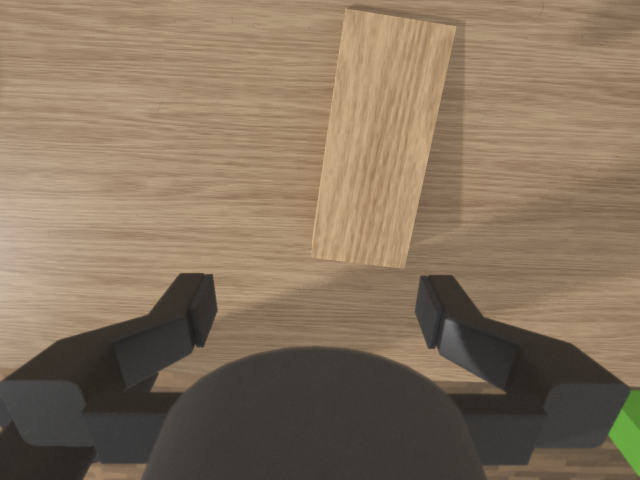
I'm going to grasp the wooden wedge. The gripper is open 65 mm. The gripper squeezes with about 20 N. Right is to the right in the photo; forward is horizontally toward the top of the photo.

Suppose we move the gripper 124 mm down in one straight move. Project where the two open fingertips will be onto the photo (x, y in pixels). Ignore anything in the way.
(264, 176) and (370, 177)

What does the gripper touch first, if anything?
The wooden wedge

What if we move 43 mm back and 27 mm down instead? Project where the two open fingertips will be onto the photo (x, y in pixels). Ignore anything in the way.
(242, 339) and (391, 340)

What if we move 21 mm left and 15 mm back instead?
(158, 328) and (350, 329)

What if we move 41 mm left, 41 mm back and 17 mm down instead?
(137, 352) and (296, 353)
